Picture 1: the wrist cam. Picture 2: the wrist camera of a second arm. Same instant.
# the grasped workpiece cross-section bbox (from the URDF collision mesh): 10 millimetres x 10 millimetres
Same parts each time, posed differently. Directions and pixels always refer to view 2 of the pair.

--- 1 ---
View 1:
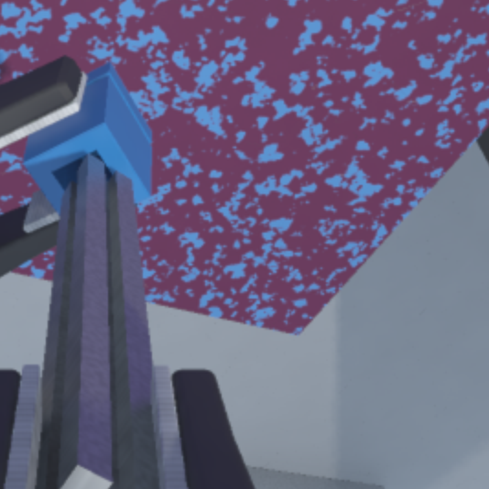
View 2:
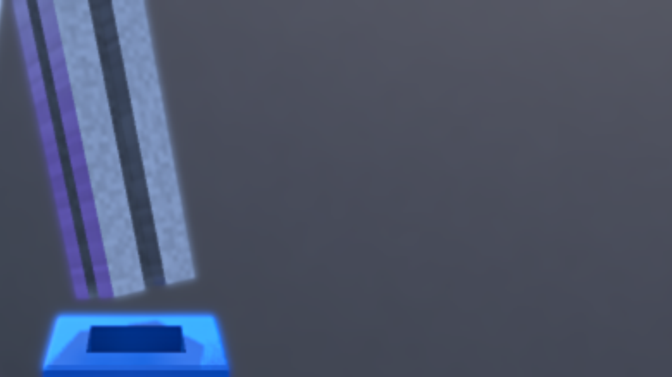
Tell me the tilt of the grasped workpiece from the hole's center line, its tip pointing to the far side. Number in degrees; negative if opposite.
-10

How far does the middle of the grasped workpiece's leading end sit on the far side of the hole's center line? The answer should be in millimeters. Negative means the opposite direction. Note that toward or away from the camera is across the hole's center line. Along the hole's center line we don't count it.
3

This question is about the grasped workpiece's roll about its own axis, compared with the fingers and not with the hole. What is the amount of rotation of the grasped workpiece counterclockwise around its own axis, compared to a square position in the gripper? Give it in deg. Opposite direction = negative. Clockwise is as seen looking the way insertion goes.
-31

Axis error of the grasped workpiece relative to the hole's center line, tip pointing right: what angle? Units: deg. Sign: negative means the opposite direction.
11

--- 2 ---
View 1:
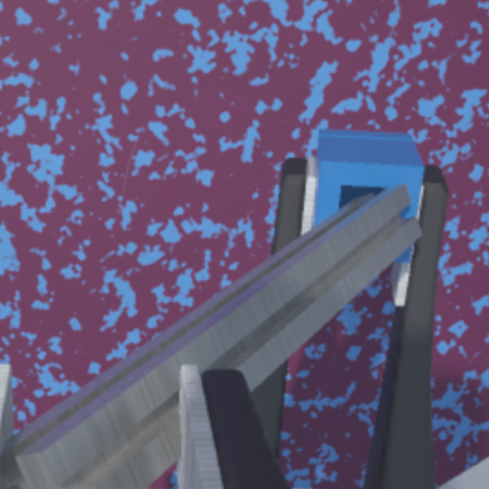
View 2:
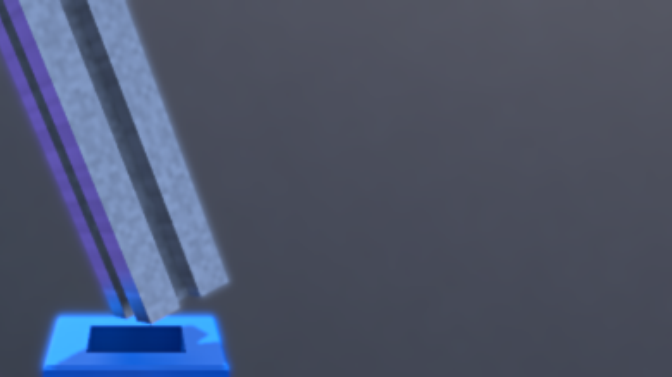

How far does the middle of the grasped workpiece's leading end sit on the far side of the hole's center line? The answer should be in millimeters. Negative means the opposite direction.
1

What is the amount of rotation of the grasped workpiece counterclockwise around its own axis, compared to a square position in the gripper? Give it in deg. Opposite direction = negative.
26

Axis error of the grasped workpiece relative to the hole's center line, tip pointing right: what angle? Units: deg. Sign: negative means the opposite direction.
22

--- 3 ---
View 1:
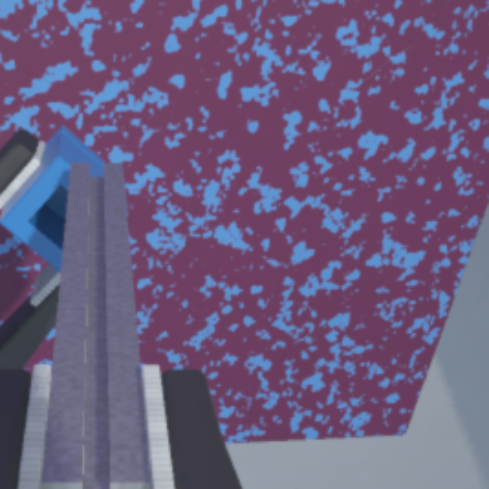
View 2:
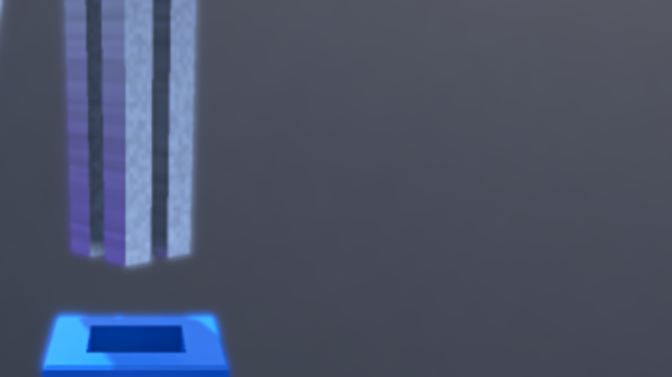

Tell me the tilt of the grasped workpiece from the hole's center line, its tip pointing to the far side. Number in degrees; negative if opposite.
0

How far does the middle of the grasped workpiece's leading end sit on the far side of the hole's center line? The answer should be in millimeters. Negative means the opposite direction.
11

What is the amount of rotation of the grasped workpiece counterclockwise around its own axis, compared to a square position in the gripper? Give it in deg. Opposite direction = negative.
0

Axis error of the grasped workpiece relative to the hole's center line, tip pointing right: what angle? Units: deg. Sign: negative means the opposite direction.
0

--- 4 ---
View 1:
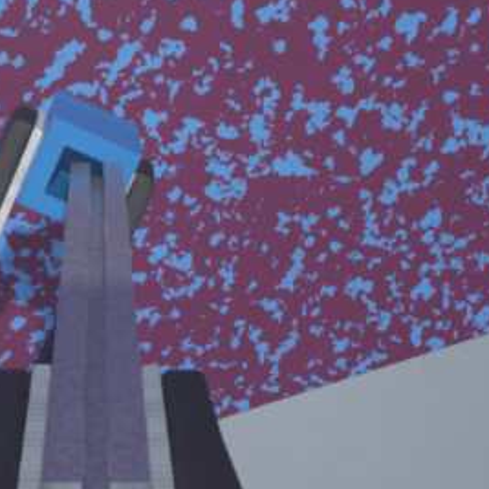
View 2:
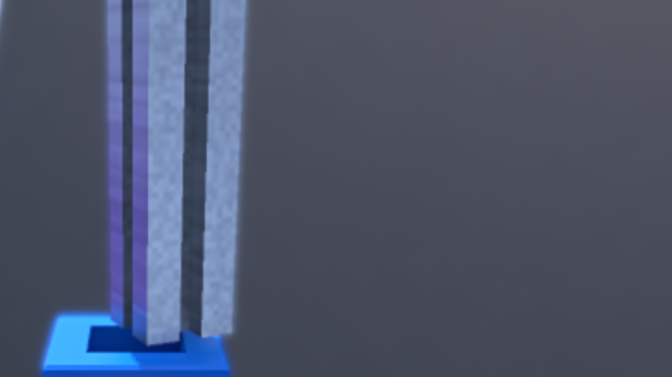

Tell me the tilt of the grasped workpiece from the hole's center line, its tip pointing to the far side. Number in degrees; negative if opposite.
0

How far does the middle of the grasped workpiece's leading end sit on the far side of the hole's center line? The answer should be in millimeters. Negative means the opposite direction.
0

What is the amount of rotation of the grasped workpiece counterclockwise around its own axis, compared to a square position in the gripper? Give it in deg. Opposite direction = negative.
0

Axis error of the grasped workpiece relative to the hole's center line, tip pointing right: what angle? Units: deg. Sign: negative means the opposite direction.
0

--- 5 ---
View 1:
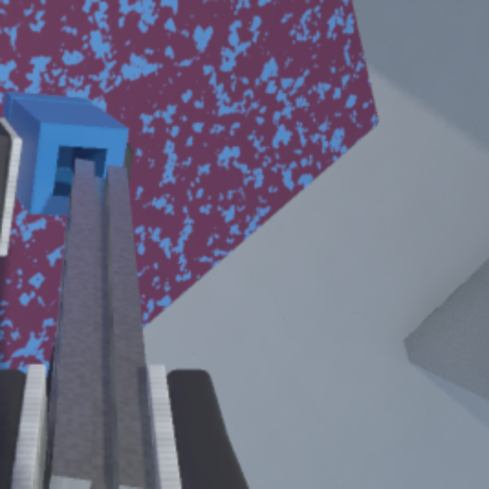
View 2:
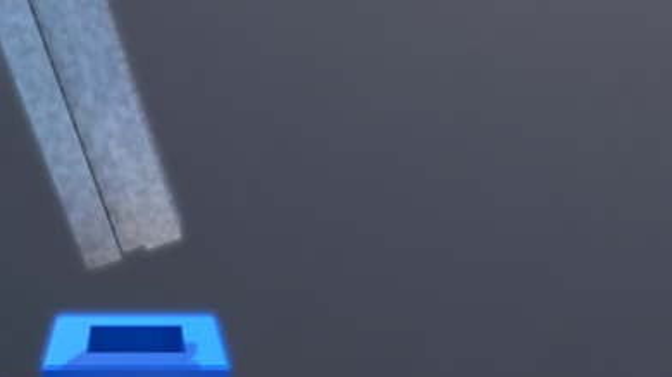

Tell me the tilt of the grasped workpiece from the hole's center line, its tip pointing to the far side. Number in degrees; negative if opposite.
1

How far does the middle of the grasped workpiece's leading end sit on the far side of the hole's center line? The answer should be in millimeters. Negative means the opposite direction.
0

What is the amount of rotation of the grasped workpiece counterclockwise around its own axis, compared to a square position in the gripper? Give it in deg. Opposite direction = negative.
-10

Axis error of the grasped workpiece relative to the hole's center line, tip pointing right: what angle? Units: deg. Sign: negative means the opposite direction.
20
